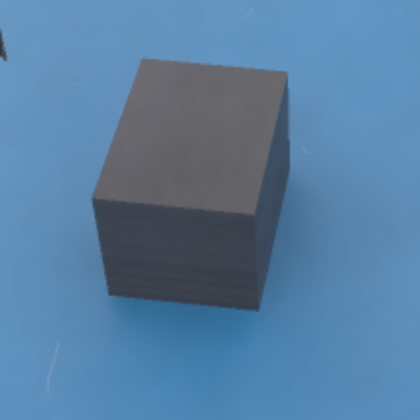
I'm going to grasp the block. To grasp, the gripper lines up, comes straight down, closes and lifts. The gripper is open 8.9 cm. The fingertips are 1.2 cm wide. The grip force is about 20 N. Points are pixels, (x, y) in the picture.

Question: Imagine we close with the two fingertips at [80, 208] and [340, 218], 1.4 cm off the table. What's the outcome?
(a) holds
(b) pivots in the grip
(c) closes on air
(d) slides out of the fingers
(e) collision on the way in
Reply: a
